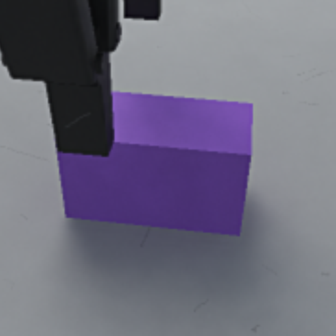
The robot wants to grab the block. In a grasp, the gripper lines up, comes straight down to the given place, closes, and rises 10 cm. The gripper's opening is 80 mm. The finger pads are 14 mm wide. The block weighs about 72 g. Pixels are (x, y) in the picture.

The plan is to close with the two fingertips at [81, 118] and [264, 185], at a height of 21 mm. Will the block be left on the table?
No.
